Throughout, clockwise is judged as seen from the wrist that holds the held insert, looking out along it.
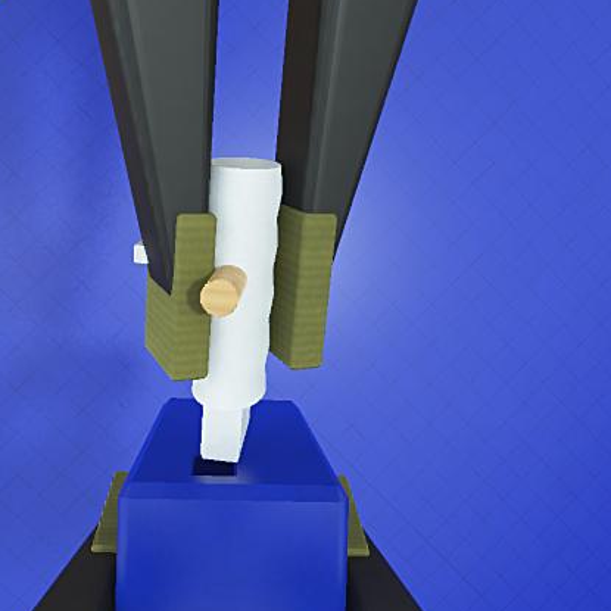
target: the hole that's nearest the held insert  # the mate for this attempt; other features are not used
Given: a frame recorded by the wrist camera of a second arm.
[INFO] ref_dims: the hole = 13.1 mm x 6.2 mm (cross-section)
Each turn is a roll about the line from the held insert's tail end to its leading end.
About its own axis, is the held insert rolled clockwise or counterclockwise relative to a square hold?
clockwise
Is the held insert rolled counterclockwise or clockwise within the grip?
clockwise
